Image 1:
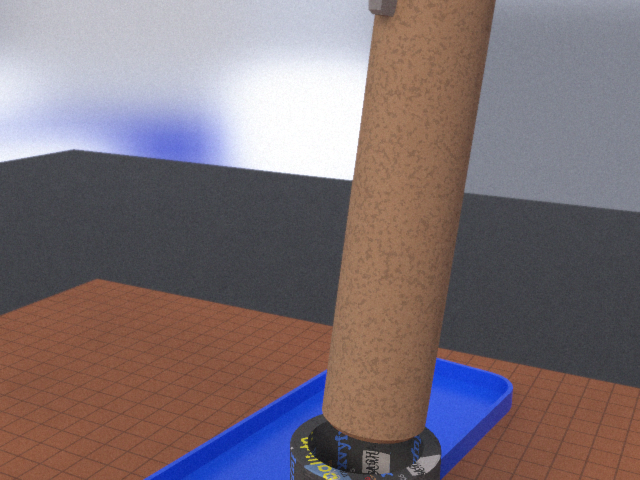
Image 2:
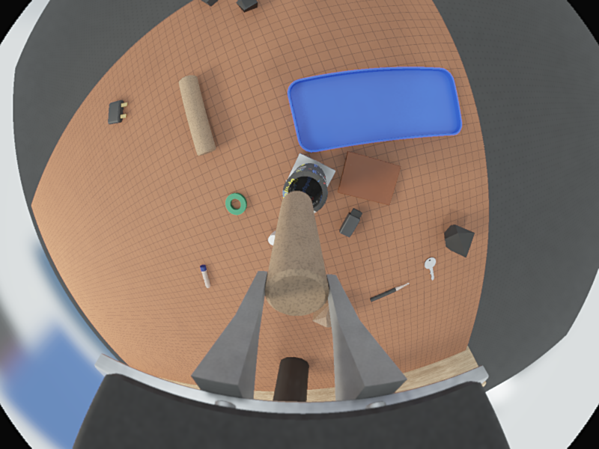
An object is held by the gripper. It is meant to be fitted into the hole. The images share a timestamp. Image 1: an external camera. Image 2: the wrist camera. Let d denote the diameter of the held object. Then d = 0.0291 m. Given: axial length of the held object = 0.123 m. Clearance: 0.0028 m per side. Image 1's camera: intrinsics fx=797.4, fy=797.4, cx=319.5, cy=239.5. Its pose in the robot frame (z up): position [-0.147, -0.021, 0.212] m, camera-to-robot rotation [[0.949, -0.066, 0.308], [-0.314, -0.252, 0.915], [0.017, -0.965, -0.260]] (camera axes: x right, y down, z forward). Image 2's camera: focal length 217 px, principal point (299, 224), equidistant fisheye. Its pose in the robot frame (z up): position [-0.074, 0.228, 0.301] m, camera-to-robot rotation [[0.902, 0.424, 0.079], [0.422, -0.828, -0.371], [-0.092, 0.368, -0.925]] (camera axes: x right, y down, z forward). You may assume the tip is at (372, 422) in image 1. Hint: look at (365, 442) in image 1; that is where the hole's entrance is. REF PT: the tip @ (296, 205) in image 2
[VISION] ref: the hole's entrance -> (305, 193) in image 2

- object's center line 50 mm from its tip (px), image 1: (398, 249)
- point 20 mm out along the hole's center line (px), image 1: (367, 381)
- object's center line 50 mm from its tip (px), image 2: (296, 227)
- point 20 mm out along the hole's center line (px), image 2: (303, 198)
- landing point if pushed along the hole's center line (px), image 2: (298, 201)
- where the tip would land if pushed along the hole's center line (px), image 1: (371, 462)
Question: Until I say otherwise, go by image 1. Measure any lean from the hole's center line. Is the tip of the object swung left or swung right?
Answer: It's swung left.
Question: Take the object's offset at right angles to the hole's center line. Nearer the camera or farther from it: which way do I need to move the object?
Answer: Farther from it.
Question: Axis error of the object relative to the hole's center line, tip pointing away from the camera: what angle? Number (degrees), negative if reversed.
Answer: -2.7
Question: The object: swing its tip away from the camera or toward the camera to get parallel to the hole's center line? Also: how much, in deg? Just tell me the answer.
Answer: away, 2.7°
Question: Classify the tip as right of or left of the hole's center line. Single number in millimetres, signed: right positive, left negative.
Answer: 1.8
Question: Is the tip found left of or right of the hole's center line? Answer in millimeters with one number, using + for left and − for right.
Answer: -1.8
